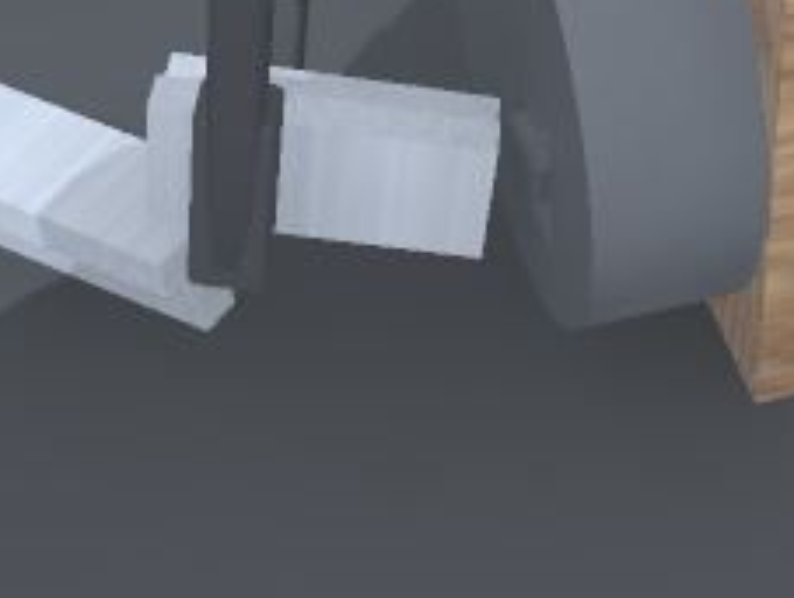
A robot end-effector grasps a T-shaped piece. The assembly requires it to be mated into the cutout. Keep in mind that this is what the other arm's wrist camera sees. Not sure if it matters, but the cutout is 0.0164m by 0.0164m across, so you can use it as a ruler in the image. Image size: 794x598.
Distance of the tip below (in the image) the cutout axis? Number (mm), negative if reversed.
+1.5
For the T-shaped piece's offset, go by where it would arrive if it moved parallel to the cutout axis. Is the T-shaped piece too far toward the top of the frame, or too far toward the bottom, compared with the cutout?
Too far toward the bottom
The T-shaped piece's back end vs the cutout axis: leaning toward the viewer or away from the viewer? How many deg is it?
8° away
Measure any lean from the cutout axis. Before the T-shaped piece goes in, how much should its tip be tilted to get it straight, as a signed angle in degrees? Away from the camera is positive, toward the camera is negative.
+8°
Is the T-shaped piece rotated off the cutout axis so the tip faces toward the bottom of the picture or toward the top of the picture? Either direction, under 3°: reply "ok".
down
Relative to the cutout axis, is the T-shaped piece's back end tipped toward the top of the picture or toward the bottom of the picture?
up
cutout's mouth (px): (527, 139)
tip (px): (493, 160)
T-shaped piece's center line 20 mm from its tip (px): (309, 135)
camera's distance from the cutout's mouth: 23.8 cm
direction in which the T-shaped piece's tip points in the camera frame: [0.97, 0.13, 0.18]
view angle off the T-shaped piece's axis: 88°
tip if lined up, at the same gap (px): (491, 147)
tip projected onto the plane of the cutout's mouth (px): (529, 153)
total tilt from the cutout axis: 21°
